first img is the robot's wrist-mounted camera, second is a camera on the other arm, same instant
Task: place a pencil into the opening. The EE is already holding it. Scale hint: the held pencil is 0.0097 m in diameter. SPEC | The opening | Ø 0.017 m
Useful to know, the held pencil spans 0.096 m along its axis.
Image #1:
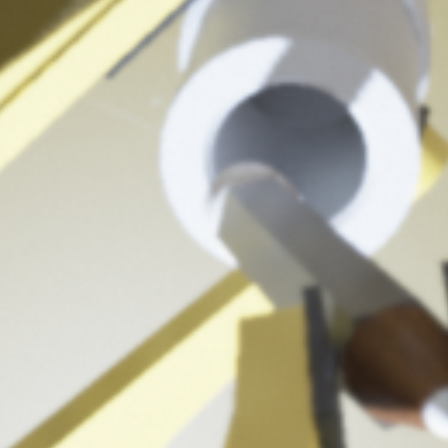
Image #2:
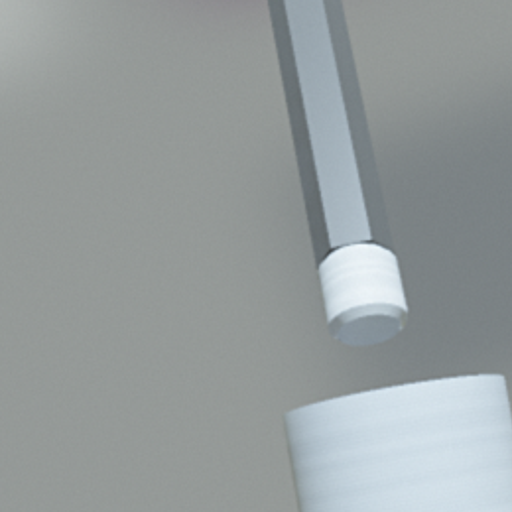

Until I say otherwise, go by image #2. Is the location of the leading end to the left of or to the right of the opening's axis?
left
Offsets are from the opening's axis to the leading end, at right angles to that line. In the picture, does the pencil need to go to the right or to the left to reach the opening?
It needs to go to the right.
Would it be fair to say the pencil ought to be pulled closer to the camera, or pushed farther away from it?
pushed
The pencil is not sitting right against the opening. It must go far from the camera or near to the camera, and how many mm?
Far from the camera, by 4 mm.
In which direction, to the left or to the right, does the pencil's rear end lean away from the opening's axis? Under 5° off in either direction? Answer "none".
none
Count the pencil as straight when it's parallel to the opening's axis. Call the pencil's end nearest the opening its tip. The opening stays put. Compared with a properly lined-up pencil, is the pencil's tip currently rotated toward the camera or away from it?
The tip is rotated 19° toward the camera.
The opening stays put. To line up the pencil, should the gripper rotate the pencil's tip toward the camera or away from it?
Rotate the tip 19° away from the camera.
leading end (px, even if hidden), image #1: (247, 208)
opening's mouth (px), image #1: (290, 160)
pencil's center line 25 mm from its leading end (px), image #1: (284, 246)
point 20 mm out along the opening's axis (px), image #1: (279, 235)
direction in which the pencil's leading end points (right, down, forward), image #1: [-0.23, -0.05, 0.97]
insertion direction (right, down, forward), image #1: [-0.01, -0.30, 0.95]
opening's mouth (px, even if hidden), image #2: (393, 397)
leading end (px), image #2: (369, 330)
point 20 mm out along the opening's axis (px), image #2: (364, 237)
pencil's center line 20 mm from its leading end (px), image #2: (341, 189)
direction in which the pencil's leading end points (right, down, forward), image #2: [0.20, 0.91, -0.35]
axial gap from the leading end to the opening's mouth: 8 mm
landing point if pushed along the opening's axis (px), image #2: (381, 396)
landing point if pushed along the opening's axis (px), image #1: (252, 179)
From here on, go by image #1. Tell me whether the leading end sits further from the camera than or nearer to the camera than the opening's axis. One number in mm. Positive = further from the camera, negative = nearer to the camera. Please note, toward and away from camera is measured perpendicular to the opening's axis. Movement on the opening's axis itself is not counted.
3
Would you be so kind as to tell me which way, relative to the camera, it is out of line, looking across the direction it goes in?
Away from the camera
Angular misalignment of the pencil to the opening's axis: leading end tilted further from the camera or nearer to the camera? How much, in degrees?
16° further
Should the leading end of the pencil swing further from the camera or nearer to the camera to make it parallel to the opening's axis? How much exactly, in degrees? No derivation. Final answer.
16° nearer
